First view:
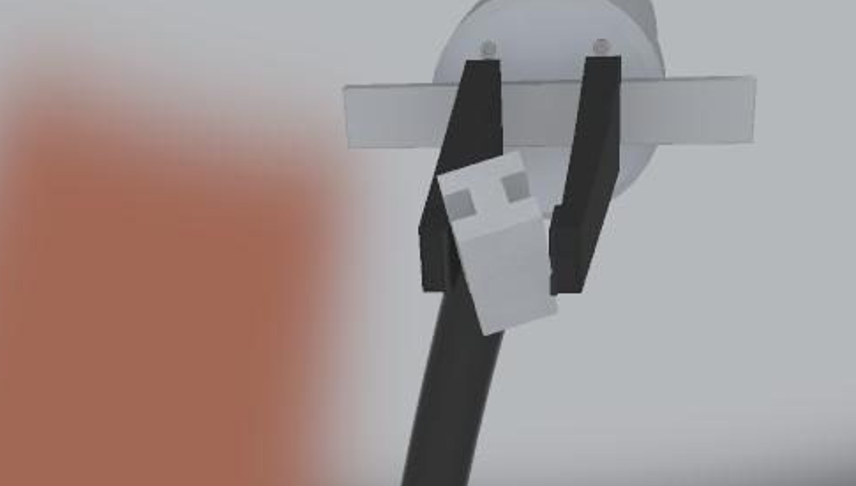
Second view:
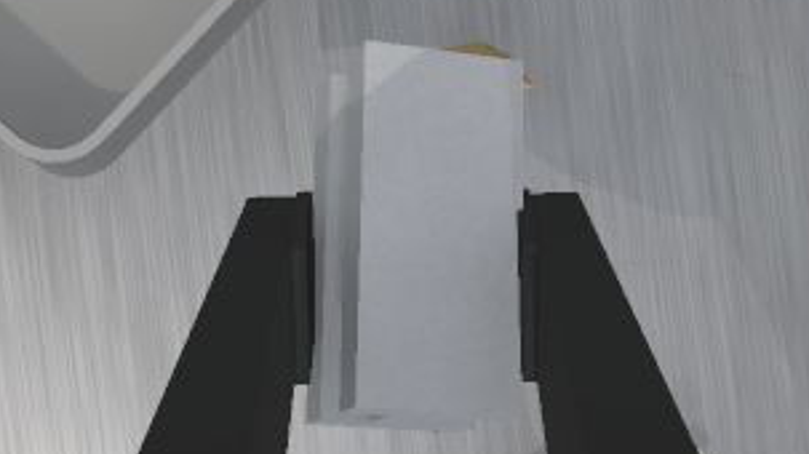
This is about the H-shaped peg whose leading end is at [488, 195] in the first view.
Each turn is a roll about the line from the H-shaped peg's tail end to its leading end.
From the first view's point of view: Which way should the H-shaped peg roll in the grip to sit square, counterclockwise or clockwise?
Clockwise
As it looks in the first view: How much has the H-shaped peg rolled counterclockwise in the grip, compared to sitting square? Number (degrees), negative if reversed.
19.8
